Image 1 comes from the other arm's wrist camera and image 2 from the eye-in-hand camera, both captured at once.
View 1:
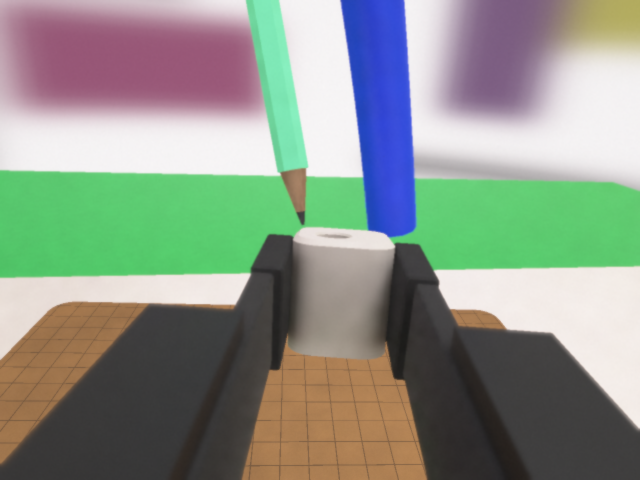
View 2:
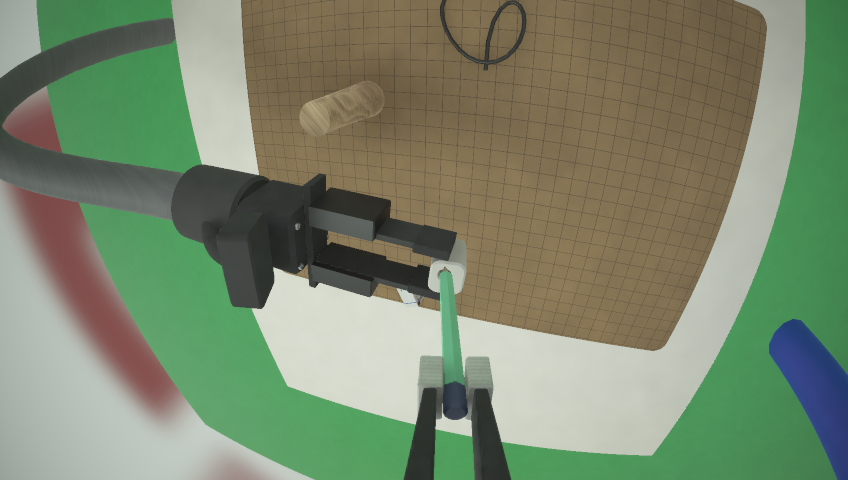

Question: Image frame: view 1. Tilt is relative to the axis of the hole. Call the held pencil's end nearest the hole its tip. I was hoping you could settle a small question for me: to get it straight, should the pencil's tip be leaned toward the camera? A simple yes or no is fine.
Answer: No

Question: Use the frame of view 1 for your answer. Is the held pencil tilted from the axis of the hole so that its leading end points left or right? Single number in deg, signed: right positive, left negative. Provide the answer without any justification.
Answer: 13.6

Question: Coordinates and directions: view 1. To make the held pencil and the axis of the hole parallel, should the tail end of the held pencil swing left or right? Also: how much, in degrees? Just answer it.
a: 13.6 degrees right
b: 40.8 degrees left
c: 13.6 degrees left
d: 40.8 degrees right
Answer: a

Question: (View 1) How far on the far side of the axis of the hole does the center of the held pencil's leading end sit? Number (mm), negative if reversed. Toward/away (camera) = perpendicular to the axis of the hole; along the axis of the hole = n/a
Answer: -0.7

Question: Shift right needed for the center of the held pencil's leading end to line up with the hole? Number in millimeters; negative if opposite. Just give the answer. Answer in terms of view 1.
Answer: 8.2
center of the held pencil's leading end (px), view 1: (303, 225)
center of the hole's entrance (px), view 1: (333, 234)
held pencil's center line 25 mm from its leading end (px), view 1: (285, 129)
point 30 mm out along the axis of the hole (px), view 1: (341, 119)
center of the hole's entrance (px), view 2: (444, 275)
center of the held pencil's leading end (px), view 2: (444, 267)
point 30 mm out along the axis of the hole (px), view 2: (441, 306)
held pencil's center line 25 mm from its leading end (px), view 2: (446, 284)
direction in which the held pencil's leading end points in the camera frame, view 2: [0.02, -0.32, 0.95]
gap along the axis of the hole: 2.3 mm
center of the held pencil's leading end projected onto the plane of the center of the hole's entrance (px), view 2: (445, 265)
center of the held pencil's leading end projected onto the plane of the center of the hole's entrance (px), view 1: (302, 233)
